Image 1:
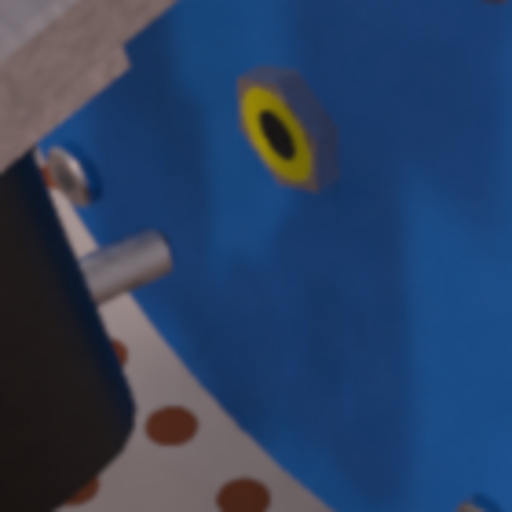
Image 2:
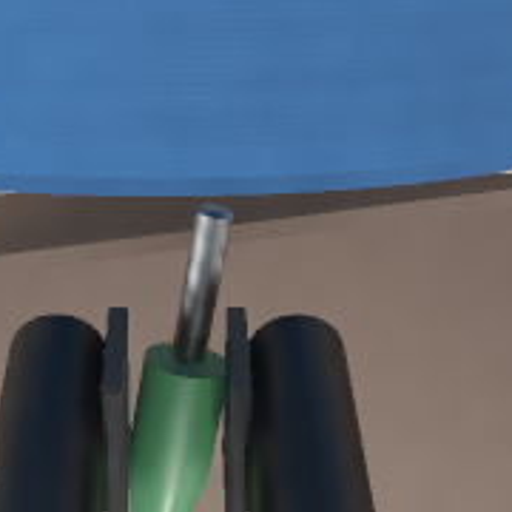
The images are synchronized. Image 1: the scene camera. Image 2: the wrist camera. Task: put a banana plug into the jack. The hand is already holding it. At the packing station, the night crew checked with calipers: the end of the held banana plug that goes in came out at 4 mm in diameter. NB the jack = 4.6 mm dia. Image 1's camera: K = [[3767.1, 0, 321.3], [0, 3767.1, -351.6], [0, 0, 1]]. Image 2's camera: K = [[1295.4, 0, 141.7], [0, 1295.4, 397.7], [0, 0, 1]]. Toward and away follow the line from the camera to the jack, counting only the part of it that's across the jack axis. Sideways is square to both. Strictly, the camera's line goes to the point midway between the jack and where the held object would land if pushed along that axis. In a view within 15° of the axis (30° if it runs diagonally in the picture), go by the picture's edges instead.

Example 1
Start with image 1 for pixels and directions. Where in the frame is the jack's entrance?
(277, 134)
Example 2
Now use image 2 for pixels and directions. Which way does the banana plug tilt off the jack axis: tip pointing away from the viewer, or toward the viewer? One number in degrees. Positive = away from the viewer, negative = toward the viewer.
-1
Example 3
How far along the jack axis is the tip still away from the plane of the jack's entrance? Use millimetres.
12 mm
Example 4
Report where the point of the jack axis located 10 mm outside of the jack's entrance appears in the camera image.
(206, 194)
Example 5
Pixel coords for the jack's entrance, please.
(207, 98)
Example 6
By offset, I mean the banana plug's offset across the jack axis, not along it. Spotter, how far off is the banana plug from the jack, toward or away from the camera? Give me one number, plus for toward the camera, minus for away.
-3 mm
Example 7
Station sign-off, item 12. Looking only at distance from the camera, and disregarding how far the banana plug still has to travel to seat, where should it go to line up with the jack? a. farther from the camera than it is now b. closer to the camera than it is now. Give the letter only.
b
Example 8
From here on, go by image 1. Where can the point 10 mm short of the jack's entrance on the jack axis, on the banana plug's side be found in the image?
(177, 196)
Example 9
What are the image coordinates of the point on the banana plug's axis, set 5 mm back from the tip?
(108, 272)
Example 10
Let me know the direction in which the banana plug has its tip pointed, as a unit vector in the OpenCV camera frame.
[0.85, -0.35, 0.39]
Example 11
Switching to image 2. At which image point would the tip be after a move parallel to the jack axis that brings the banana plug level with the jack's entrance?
(217, 93)
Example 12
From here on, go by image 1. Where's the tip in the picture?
(165, 245)
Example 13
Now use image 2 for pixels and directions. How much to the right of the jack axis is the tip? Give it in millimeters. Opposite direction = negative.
1
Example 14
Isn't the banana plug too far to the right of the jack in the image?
Yes
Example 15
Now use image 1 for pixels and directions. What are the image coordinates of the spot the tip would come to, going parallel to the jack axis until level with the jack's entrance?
(287, 170)
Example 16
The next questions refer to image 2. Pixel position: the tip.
(215, 208)
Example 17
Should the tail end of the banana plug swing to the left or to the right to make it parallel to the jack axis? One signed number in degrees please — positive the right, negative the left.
9
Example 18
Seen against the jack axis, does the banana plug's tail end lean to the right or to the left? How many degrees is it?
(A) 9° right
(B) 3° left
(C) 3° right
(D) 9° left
D
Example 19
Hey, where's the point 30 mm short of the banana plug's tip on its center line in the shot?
(170, 453)
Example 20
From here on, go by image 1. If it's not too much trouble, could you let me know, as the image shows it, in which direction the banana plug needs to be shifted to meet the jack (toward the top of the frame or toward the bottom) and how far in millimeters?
Toward the top of the frame, 3 mm
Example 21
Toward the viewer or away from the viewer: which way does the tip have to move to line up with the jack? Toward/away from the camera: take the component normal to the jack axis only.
Toward
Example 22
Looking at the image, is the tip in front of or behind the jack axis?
Behind
